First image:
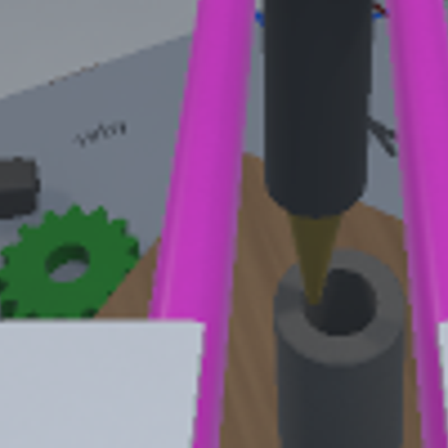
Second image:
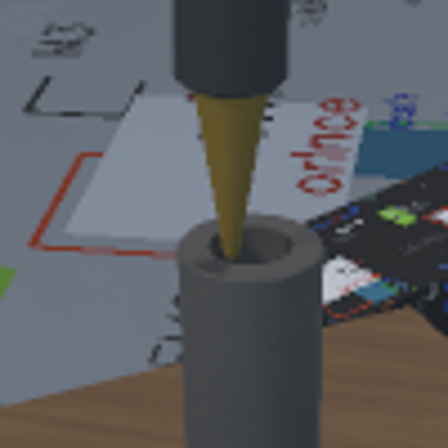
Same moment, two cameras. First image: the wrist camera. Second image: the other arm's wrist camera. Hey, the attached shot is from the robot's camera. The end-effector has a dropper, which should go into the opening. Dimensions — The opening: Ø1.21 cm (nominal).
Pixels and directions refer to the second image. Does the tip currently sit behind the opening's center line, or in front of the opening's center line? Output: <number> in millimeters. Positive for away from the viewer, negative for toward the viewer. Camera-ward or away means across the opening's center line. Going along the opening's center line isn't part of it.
-3
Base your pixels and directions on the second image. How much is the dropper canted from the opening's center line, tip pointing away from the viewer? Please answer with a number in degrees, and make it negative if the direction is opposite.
-1.3
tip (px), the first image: (313, 299)
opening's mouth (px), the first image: (339, 301)
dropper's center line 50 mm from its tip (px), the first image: (317, 53)
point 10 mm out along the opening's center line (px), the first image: (339, 257)
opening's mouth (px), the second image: (250, 245)
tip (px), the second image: (231, 254)
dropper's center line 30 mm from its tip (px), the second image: (231, 47)
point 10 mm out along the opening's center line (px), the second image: (249, 180)
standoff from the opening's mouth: 0 mm
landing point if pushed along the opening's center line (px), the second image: (231, 255)
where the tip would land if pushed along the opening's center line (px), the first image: (313, 300)
